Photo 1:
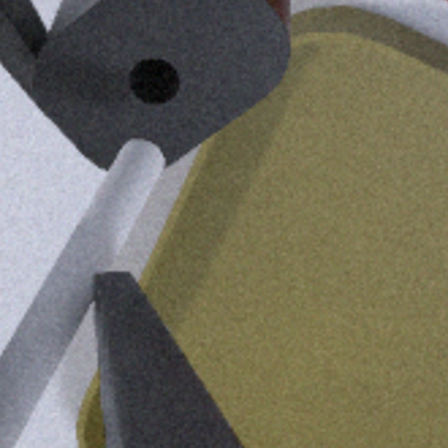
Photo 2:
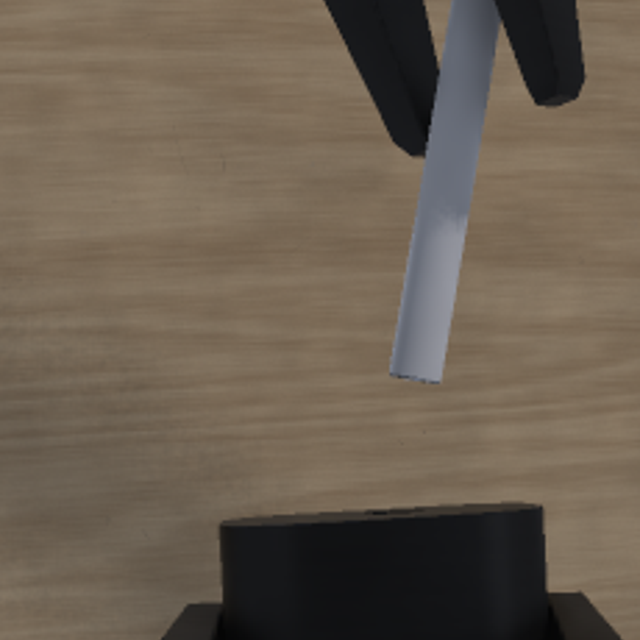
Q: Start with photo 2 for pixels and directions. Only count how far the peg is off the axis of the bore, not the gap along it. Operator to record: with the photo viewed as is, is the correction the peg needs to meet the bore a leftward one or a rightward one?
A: Leftward
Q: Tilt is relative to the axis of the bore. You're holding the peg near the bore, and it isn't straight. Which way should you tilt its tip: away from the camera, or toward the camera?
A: toward
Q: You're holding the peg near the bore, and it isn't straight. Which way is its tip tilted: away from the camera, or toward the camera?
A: away
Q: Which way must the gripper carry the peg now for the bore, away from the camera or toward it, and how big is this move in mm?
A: Toward the camera, 2.8 mm.
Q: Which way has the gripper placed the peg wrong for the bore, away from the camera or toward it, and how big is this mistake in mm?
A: Away from the camera, 2.8 mm.
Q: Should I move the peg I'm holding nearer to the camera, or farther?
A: I should move it nearer.
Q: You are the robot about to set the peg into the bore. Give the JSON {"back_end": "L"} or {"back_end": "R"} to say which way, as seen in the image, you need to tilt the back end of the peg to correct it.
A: {"back_end": "L"}
